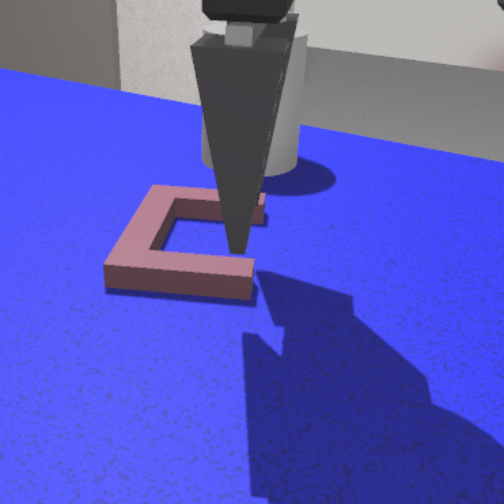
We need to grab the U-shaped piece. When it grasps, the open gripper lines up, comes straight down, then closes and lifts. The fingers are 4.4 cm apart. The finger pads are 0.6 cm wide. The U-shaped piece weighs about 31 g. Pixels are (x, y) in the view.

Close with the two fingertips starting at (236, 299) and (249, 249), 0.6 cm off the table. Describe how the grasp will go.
It's held firmly, and lifts cleanly.
